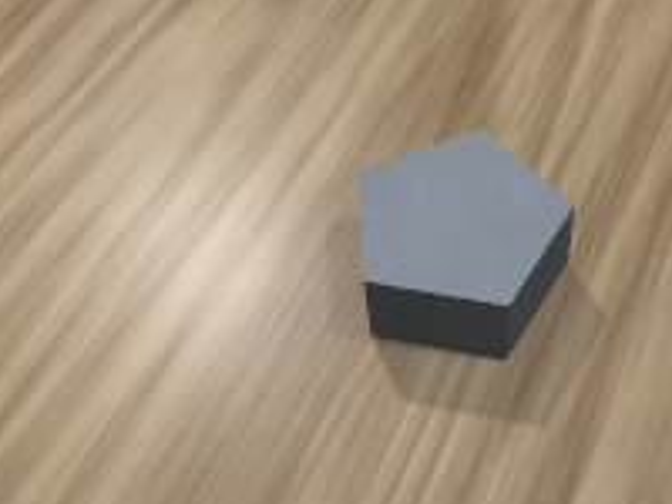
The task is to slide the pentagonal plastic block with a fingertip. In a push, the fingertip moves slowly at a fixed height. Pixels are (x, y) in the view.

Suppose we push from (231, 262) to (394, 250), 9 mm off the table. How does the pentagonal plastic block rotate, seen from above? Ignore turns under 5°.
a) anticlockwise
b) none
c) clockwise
b
